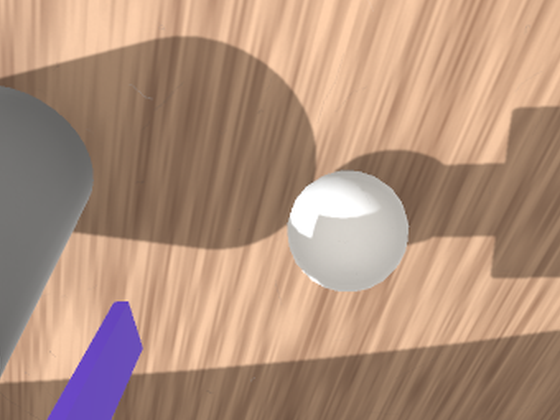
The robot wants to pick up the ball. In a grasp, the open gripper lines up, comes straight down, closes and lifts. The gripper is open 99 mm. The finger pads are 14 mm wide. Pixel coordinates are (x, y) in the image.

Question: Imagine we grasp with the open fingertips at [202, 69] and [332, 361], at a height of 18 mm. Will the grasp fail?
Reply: Yes.
